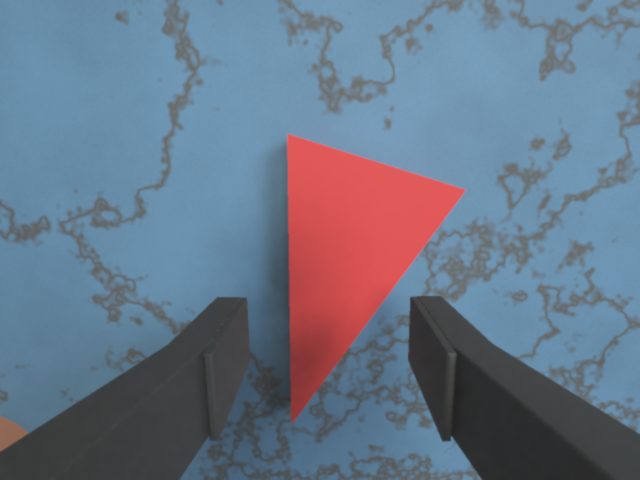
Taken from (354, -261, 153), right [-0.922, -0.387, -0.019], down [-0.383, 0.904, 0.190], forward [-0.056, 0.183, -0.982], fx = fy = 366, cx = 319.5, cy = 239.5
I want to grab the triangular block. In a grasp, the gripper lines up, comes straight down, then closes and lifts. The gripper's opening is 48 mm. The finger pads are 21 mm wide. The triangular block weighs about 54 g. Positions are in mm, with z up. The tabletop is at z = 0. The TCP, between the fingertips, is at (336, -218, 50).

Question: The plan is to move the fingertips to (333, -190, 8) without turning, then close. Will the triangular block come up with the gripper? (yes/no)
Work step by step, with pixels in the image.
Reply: Open fingertips: (251, 344) and (363, 344)
Their height above the table: 8 mm
Way in: clear.
The fingers overlap it by 8 mm from their tips.
Width at the pads: 29 mm
Once gripped, the pads press on it about 15° from head-on.
Weight: about 54 g
Center of mass: (345, 254), 40 mm horizontally from the middle of where it's gripped
The pads can hold that.
Answer: yes

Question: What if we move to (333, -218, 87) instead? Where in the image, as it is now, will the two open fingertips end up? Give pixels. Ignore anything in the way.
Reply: (221, 411) and (459, 411)

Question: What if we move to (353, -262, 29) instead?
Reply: (259, 168) and (403, 166)

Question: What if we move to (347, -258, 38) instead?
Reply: (269, 189) and (423, 187)
